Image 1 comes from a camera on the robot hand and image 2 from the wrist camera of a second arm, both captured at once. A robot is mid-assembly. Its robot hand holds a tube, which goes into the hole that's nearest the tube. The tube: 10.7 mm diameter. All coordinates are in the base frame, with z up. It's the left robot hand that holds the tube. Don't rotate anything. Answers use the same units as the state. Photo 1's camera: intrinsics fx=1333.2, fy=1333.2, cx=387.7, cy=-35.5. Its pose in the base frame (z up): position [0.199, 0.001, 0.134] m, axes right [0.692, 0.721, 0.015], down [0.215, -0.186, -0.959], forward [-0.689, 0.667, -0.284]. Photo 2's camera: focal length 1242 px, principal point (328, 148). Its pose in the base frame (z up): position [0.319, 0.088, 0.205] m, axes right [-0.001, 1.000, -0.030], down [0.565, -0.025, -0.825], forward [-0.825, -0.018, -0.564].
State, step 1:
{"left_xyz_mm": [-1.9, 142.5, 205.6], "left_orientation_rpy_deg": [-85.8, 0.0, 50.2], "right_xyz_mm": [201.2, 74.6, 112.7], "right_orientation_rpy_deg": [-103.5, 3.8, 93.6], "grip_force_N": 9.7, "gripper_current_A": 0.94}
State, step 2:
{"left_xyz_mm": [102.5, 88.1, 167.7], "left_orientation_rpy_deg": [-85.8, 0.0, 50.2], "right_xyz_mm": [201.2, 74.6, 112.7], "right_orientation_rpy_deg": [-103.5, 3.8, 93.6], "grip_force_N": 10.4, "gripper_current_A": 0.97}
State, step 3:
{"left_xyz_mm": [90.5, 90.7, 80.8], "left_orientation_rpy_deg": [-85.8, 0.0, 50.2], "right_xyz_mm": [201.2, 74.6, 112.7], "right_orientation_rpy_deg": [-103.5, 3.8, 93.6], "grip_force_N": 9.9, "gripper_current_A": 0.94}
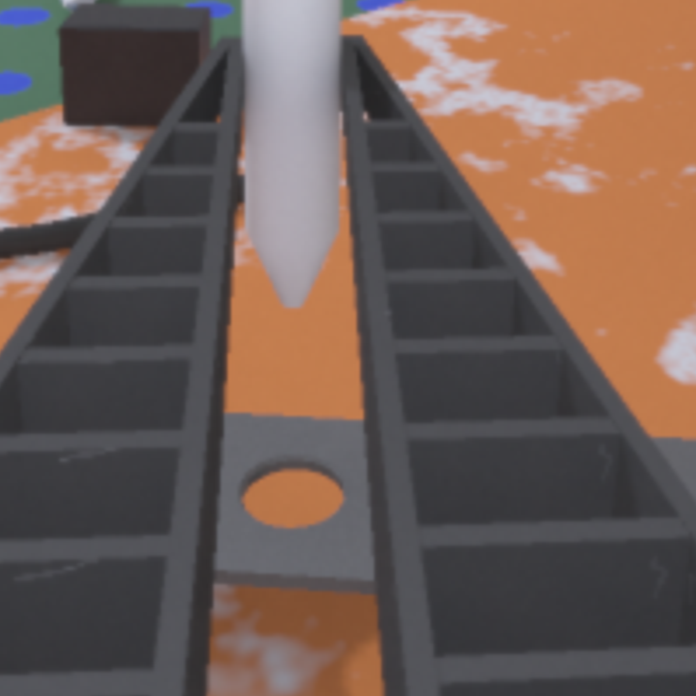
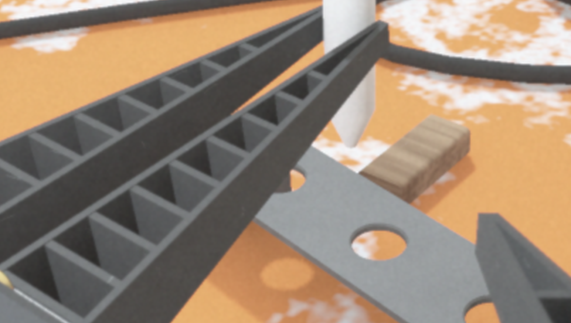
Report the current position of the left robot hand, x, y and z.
[90.5, 90.7, 80.8]

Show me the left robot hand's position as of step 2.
[102.5, 88.1, 167.7]

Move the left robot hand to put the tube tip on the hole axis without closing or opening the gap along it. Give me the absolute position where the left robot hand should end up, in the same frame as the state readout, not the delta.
[83.0, 96.9, 80.8]
